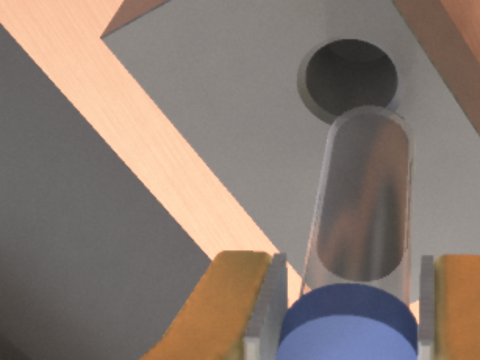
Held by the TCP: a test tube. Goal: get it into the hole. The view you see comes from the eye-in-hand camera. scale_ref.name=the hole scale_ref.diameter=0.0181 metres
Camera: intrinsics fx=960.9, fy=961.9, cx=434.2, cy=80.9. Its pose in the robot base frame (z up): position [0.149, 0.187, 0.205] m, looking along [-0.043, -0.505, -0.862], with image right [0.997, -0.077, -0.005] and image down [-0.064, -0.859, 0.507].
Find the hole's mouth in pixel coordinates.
x=351, y=83

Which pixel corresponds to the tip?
x=372, y=140

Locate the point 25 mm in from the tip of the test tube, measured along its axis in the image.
x=362, y=224

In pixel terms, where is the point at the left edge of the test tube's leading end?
x=332, y=135

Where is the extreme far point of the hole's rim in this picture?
x=346, y=122

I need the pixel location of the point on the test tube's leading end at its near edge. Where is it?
x=376, y=107

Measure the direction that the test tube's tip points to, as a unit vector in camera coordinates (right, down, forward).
[0.01, -0.51, 0.86]

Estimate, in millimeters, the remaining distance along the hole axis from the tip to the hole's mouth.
9 mm

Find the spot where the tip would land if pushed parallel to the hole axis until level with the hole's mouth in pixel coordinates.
x=374, y=114

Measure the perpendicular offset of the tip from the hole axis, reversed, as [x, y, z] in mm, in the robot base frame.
[-3.8, 7.4, 0.0]

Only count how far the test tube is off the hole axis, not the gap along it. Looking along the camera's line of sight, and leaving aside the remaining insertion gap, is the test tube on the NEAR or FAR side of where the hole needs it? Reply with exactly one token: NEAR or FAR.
FAR

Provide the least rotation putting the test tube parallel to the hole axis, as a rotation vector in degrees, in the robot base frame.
[0, 0, 0]

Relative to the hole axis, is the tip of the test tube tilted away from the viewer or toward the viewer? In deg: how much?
0°

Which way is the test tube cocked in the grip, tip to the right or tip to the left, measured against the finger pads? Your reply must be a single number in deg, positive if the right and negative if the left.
0

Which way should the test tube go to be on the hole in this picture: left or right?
left

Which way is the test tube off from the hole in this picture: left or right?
right
